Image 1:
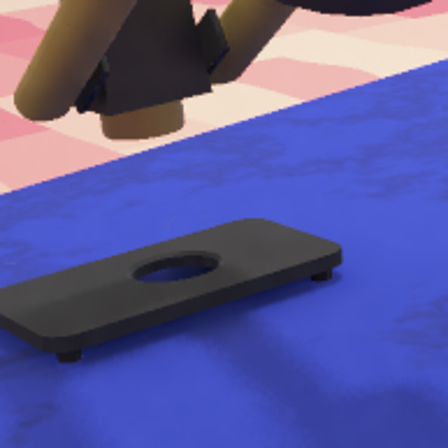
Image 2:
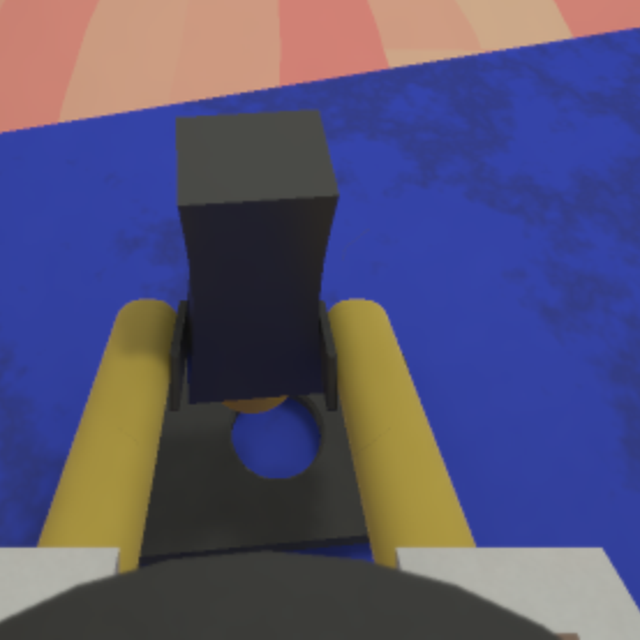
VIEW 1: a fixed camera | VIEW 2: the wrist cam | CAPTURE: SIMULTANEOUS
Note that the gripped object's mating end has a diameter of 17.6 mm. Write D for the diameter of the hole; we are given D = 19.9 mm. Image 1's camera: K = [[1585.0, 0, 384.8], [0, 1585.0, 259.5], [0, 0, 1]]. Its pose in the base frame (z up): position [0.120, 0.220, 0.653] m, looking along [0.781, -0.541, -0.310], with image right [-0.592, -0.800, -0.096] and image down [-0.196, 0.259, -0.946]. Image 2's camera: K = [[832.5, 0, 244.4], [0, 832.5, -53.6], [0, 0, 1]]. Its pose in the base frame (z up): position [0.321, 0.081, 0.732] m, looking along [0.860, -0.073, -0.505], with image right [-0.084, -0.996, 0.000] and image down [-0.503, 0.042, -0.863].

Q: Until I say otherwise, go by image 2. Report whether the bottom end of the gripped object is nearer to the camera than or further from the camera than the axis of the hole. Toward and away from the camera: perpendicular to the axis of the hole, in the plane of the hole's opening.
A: nearer
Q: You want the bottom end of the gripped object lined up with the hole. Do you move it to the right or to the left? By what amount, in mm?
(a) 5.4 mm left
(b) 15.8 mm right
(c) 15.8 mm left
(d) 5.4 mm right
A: d
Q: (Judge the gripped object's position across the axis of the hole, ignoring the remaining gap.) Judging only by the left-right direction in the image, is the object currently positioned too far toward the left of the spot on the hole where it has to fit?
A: Yes
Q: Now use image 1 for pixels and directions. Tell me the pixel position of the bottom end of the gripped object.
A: [144, 130]
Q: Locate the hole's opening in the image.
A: [175, 265]
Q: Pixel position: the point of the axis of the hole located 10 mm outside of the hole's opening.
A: [169, 223]
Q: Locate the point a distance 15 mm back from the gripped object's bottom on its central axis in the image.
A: [133, 60]
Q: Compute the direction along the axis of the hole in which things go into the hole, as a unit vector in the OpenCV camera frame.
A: [0.10, 0.95, 0.31]
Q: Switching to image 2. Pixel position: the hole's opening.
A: [276, 429]
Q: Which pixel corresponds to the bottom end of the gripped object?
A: [251, 371]
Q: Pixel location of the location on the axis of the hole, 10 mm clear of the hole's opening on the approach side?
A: [277, 403]
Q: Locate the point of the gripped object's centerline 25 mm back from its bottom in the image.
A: [251, 285]
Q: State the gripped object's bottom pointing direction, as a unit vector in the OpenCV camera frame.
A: [0.00, 0.87, 0.50]
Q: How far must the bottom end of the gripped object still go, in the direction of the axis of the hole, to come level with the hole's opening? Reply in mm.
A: 33.6 mm
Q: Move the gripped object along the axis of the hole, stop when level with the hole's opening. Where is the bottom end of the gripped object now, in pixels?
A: [250, 466]
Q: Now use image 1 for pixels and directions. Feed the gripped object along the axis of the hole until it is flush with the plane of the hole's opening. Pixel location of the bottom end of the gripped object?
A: [166, 280]
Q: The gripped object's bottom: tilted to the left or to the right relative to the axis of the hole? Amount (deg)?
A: 0.1° right
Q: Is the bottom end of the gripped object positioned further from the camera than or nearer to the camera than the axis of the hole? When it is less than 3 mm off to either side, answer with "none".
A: nearer
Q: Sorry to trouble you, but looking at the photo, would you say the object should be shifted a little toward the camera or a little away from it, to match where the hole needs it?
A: away
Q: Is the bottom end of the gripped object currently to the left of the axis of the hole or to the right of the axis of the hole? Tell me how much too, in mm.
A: 2.4 mm left
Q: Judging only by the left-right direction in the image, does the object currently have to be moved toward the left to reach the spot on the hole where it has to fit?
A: No
